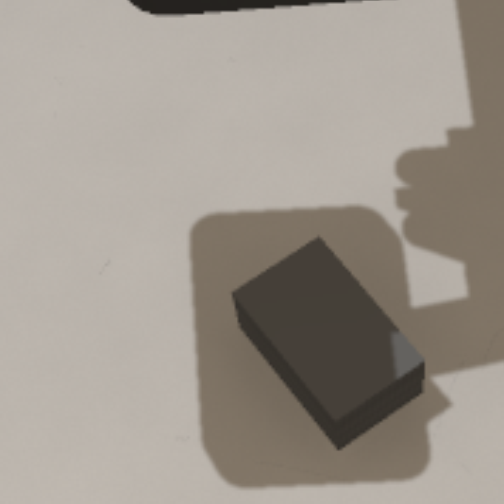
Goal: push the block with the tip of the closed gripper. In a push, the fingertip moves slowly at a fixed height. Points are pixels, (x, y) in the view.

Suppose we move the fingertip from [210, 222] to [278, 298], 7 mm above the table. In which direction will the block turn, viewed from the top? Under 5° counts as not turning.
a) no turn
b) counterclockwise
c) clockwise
a
